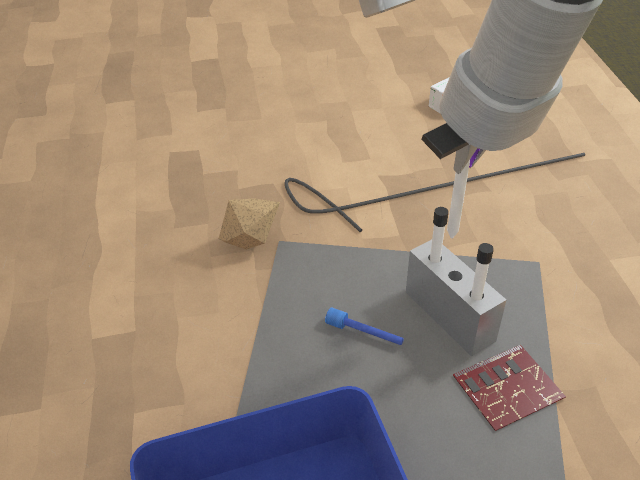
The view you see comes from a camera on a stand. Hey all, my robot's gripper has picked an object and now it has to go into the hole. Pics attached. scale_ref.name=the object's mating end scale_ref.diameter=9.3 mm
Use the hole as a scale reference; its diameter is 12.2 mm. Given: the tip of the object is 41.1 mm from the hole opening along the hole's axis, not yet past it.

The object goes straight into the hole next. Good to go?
No. Move the object 8 mm to the right and 3 mm toward the viewer. Then guide it straight in.
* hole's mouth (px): (455,275)
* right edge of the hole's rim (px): (462,277)
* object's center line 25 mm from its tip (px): (455,214)
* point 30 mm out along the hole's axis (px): (459,250)
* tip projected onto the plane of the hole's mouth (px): (446,272)
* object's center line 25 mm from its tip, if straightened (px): (455,214)
